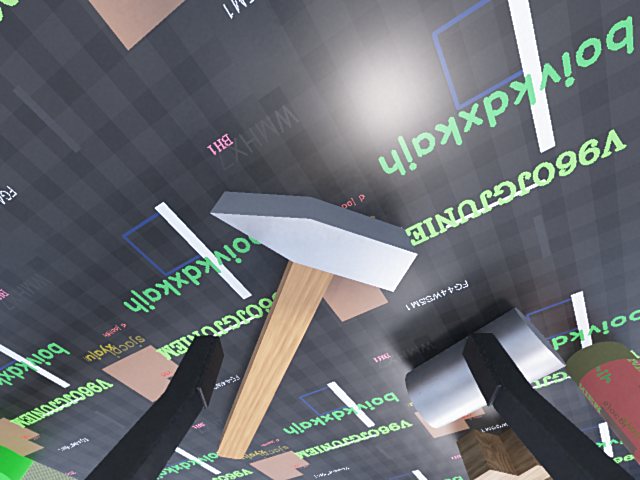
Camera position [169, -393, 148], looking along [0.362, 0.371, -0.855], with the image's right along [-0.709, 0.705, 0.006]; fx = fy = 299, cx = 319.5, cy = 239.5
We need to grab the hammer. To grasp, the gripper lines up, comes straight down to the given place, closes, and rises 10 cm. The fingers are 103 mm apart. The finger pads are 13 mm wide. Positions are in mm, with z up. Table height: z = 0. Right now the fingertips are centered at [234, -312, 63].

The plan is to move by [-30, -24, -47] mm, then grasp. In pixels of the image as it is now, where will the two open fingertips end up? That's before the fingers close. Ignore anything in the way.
[242, 214] and [451, 213]

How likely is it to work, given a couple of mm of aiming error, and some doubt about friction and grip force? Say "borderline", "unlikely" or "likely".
unlikely

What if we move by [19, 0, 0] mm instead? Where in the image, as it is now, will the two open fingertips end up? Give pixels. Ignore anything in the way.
[197, 365] and [428, 363]

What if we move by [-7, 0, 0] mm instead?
[231, 337] and [479, 335]

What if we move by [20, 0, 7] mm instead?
[190, 381] and [431, 379]

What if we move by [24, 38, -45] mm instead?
[268, 333] and [432, 331]
